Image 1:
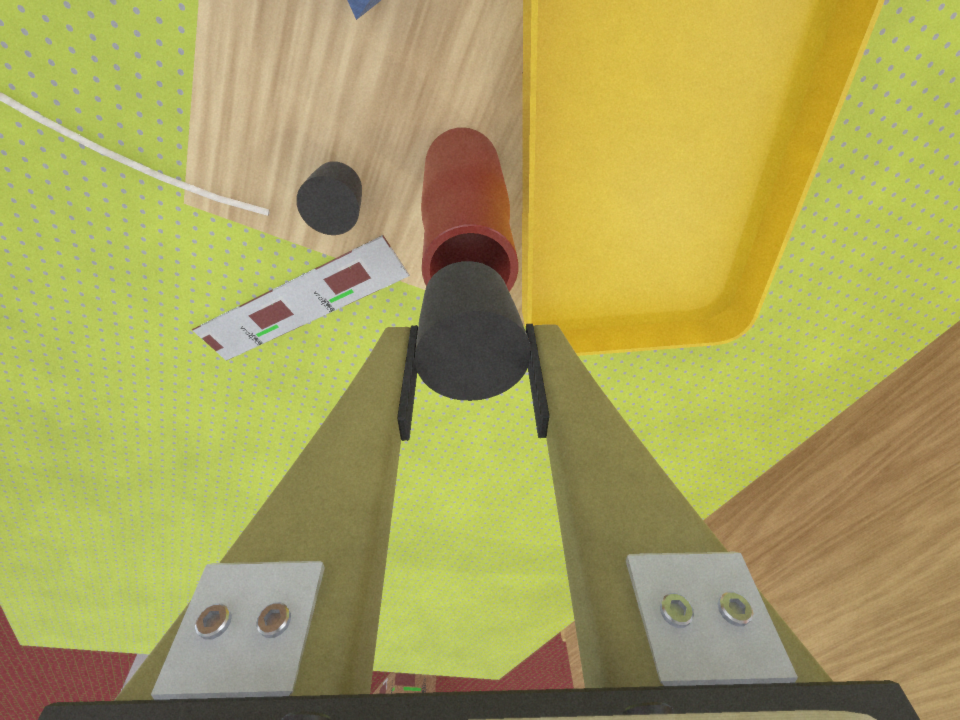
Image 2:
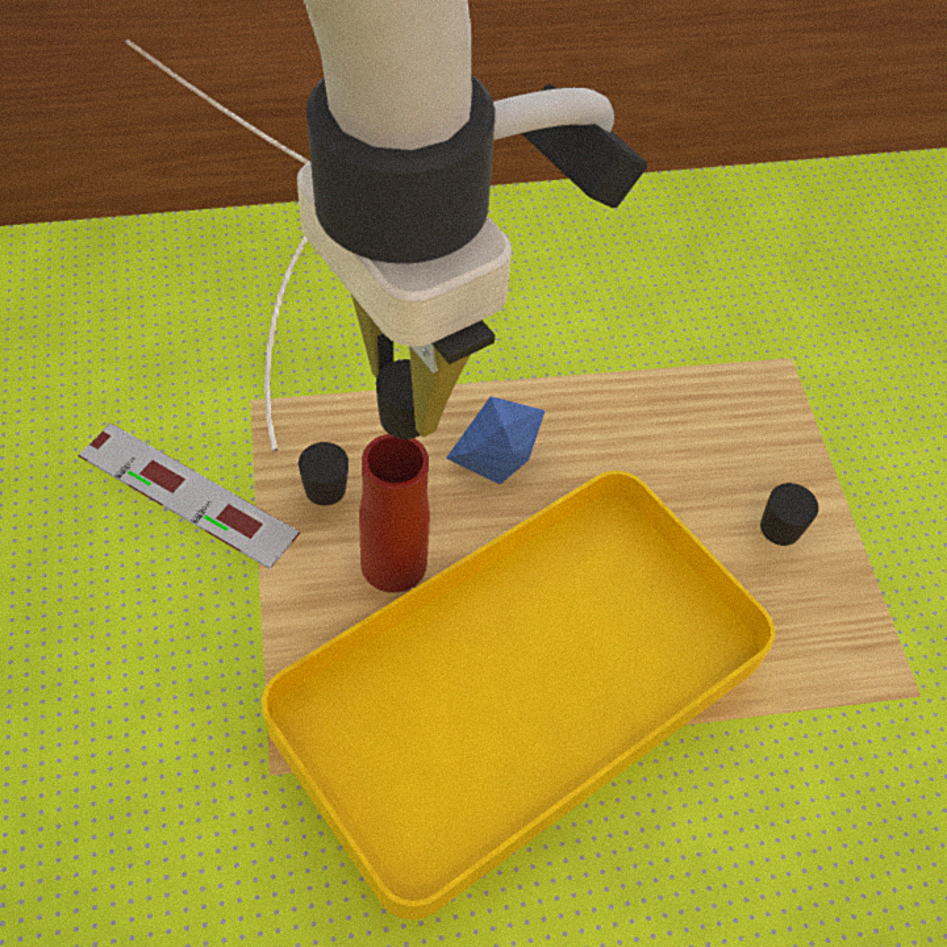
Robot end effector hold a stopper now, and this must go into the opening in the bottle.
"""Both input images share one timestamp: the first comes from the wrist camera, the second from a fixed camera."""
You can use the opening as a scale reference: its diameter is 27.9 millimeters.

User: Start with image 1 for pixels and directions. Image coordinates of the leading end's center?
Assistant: [466, 298]

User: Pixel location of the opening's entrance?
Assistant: [470, 270]

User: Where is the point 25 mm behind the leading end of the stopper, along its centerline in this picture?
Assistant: [472, 353]

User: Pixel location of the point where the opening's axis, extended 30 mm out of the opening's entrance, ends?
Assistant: [474, 321]

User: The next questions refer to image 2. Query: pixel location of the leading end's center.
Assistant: [405, 418]

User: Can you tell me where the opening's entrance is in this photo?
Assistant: [395, 459]

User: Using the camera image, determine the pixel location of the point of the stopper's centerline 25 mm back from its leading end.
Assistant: [407, 387]

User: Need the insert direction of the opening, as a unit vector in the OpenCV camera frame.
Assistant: [-0.06, 0.56, 0.83]

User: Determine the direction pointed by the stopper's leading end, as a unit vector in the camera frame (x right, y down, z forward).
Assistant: [-0.08, 0.53, 0.84]

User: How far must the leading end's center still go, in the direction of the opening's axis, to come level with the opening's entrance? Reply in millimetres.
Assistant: 28 mm

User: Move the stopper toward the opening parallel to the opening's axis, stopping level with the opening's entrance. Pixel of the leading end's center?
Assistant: [404, 451]

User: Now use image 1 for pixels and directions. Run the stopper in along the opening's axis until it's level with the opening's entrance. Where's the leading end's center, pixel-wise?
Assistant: [463, 253]

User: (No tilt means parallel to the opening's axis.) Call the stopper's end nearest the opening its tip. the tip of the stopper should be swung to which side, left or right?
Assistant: right

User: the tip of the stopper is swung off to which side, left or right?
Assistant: left

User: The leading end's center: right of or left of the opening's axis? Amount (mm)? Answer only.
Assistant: left, 2 mm

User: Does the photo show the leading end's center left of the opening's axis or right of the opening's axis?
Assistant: left

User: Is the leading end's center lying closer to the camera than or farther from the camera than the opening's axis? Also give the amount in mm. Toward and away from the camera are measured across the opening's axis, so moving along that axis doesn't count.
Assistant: closer, 7 mm

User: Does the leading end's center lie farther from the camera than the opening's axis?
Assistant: no
